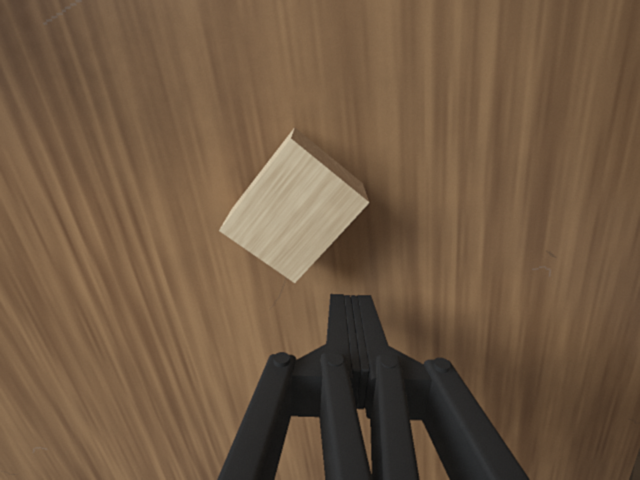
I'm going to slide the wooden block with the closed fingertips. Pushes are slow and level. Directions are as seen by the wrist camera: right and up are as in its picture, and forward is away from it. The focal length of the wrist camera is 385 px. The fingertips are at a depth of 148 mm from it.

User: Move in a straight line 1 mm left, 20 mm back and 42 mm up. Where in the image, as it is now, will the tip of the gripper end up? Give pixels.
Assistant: [350, 195]

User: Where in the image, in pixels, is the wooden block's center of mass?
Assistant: [294, 205]

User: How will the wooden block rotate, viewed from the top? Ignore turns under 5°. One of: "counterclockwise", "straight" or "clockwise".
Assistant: counterclockwise
